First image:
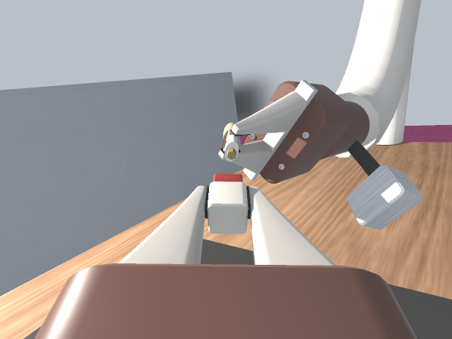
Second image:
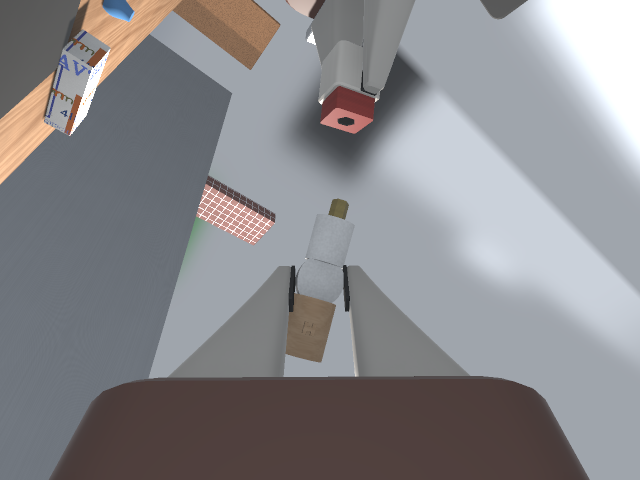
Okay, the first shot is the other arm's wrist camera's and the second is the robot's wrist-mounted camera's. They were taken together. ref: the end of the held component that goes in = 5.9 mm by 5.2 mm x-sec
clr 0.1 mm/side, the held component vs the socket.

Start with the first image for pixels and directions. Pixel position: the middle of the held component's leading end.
[231, 155]
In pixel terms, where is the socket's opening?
[227, 186]
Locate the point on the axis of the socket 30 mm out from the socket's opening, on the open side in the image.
[228, 155]
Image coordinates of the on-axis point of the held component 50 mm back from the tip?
[230, 132]
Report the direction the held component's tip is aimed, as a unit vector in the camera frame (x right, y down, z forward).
[0.00, 0.41, -0.91]
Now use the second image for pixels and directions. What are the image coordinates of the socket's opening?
[346, 121]
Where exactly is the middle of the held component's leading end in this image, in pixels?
[340, 201]
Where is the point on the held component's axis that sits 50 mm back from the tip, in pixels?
[300, 349]
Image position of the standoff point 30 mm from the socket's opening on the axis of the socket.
[338, 203]
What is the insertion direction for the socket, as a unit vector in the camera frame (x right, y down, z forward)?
[0.10, -0.99, 0.14]
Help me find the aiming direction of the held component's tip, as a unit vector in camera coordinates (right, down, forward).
[0.26, -0.94, 0.20]
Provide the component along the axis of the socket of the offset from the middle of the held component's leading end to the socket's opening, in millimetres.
30 mm
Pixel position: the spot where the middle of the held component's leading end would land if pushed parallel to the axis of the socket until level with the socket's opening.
[348, 119]
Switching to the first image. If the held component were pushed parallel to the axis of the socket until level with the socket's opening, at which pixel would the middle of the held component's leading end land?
[232, 186]
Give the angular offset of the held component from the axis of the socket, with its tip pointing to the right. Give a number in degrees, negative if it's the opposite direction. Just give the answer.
+0.4
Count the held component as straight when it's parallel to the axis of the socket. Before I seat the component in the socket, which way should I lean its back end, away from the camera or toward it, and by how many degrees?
Toward the camera, by 10.3 degrees.
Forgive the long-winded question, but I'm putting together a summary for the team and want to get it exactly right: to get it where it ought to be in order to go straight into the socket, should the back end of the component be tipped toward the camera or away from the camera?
Toward
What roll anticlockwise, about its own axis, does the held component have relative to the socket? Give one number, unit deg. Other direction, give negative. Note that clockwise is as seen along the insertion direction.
+14.9
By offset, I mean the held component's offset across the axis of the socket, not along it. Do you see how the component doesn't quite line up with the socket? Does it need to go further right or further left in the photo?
It needs to go further left.
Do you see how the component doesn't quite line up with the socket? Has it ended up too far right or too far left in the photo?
It's ended up too far right.
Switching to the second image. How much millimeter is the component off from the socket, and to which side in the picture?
1 mm to the right
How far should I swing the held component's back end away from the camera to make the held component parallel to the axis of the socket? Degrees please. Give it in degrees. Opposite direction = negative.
+4.2
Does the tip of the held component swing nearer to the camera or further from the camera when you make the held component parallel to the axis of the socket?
nearer
